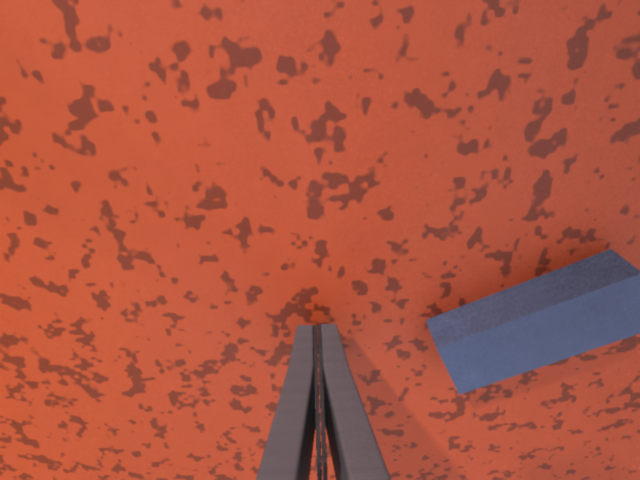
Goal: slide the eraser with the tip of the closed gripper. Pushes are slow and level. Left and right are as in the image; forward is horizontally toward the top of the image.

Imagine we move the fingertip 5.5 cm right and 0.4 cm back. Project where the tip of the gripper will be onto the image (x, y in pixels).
(491, 357)

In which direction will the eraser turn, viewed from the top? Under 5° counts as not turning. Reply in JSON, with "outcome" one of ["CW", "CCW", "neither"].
{"outcome": "CCW"}
